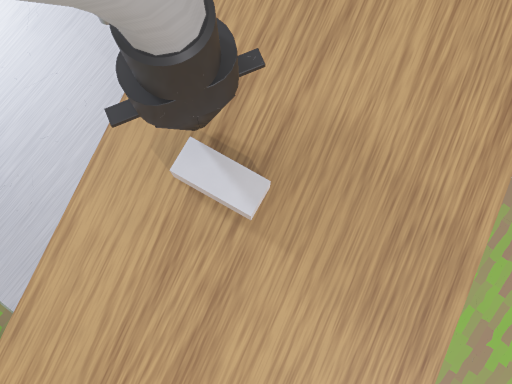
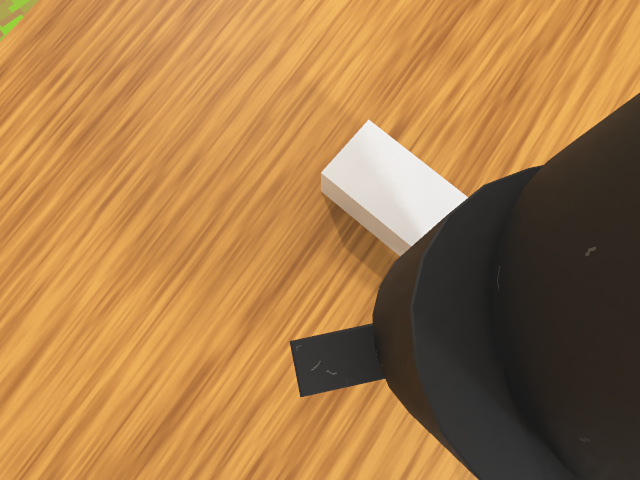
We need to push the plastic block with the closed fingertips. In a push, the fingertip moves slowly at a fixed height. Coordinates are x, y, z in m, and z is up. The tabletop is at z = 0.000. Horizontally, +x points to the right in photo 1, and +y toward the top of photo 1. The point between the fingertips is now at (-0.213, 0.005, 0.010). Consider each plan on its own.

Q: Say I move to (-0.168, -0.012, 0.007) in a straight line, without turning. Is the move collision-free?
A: Yes.

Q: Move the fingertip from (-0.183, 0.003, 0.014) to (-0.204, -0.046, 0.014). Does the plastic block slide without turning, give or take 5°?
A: No

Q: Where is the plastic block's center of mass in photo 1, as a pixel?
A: (221, 179)

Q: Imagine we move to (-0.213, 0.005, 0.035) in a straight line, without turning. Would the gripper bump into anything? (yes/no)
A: no

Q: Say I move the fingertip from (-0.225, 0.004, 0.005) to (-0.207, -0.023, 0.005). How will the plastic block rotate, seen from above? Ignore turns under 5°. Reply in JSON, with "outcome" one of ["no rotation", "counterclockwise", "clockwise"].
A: {"outcome": "no rotation"}

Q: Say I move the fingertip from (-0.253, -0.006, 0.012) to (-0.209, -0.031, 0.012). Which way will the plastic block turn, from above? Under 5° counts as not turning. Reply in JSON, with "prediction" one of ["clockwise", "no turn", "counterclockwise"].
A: {"prediction": "no turn"}

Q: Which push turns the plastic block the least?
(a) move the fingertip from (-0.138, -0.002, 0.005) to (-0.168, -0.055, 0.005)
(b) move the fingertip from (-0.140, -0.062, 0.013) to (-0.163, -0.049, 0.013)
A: (b)

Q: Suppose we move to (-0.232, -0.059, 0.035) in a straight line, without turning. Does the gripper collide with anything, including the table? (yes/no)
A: yes

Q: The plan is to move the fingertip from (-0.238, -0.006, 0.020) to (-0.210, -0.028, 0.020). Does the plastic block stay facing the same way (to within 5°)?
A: Yes
